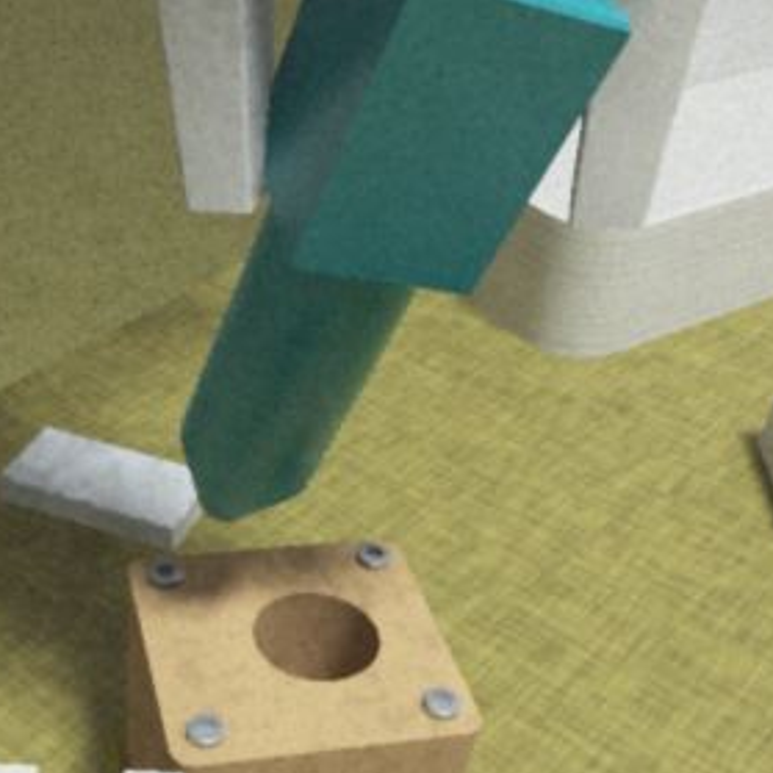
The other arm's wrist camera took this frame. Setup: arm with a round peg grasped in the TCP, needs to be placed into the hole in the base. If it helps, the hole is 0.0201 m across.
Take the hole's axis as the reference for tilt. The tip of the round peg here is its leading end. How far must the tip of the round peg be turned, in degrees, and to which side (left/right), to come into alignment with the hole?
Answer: 15 degrees, right
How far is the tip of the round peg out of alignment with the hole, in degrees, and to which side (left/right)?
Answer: 15 degrees, left
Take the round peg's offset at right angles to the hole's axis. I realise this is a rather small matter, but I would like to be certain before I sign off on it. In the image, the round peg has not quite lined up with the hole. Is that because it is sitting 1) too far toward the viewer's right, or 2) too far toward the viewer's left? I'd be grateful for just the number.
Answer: 2
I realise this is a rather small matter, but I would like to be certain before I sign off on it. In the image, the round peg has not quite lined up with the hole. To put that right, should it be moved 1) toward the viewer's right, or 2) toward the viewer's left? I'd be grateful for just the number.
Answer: 1
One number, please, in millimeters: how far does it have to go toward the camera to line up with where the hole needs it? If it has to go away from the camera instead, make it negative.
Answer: +6 mm
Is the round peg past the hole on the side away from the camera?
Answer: Yes
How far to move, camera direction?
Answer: 6 mm toward the camera.
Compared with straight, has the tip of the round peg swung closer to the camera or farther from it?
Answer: farther
